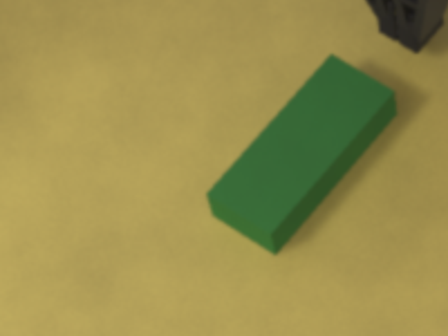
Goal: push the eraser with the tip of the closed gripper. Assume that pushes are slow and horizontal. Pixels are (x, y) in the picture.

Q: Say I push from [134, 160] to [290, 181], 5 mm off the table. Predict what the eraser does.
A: It slides, and turns counterclockwise by about 30° (seen from above).
